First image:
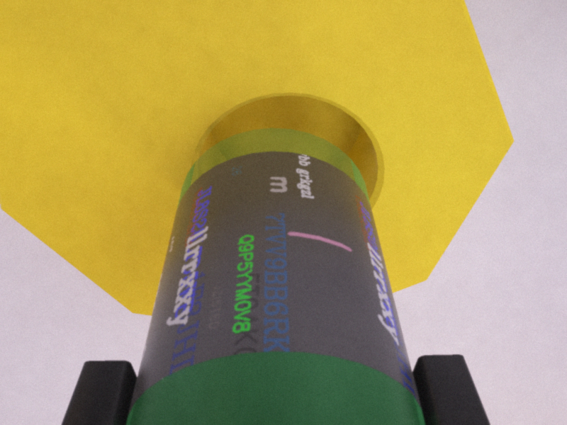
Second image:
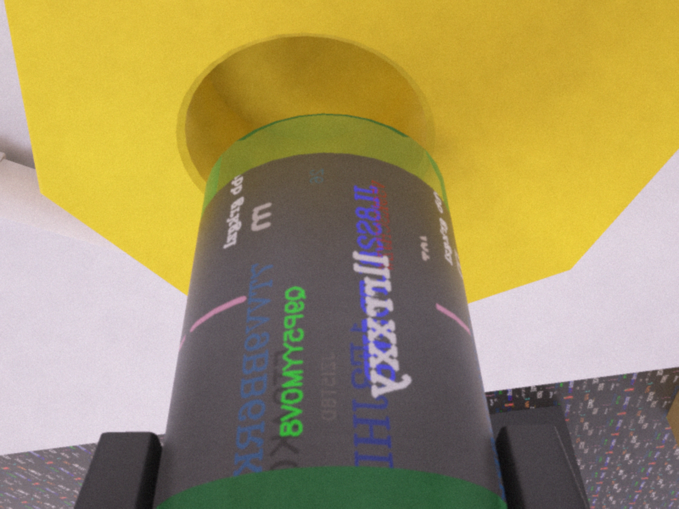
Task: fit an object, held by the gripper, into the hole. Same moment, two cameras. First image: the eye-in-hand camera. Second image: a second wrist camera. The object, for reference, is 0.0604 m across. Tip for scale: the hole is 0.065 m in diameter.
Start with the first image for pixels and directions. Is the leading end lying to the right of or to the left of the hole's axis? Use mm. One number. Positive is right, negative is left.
-4.7

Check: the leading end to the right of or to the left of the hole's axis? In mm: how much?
4.7 mm left

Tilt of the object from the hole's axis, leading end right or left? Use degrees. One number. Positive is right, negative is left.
0

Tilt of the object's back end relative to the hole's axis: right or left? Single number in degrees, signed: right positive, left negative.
0

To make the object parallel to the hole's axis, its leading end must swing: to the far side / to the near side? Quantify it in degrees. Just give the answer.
0 degrees

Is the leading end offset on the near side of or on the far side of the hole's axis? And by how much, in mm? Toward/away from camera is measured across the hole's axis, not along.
2.9 mm to the near side
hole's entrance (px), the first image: [287, 181]
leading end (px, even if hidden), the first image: [274, 206]
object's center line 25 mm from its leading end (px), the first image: [274, 260]
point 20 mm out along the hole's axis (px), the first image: [289, 217]
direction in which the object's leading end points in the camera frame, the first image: [-0.02, -0.63, 0.77]
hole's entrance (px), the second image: [307, 150]
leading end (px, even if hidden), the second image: [326, 204]
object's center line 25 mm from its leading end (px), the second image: [327, 283]
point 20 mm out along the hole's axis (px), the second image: [306, 203]
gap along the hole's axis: 17.6 mm
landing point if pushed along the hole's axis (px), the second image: [324, 158]
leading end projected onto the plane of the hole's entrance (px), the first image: [274, 174]
